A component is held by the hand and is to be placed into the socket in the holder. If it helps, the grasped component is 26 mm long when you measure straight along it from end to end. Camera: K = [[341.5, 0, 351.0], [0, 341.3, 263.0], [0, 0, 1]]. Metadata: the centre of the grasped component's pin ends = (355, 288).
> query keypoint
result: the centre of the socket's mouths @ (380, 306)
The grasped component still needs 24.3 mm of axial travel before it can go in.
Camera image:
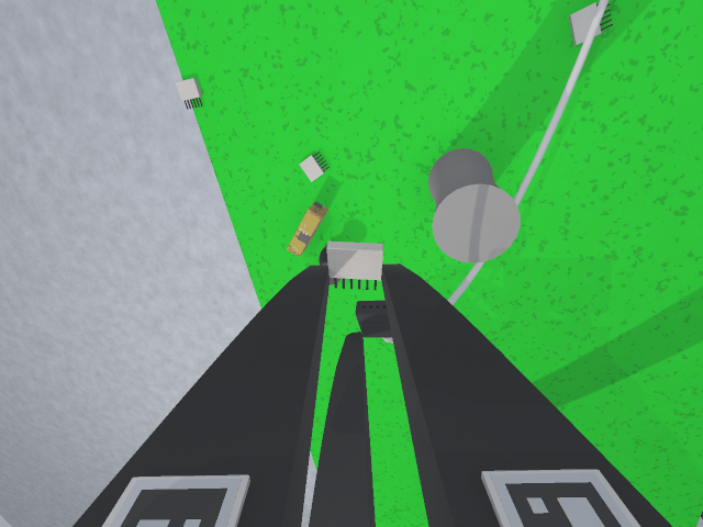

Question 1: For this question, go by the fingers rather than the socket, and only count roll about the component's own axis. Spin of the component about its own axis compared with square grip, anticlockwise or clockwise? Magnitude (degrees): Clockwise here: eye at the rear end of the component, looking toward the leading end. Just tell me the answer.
Clockwise, 6 degrees
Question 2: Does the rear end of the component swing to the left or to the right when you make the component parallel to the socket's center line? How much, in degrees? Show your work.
Leading end at (355, 288)
20 mm back along its center line: (355, 256)
If it were straight, that would be at (345, 257)
The difference has a component of 9.6 px to the right
At about 2.47 px/mm, that's 9.6 / 2.47 = 3.9 mm
Its rear end leans asin(3.9 / 20) = 11° that way, so its leading end points to the left
Final answer: Left, 11 degrees
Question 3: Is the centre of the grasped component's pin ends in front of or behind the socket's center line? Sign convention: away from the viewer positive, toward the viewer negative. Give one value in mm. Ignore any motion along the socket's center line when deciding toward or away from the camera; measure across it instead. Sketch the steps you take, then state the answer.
Leading end at (355, 288), socket at (380, 306)
Gap along the axis ≈ 24.3 mm
Pushed straight in, it lands at (365, 319)
Its miss has a component of 7.6 px toward the viewer
Scale that way ≈ 1.63 px/mm
Offset = 7.6 / 1.63 = 4.7 mm
Final answer: -4.7
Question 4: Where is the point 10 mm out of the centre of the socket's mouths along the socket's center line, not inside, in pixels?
(377, 294)
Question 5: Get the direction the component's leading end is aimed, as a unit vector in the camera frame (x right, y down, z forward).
[0.01, 0.70, 0.71]
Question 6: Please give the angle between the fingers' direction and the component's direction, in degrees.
65 degrees
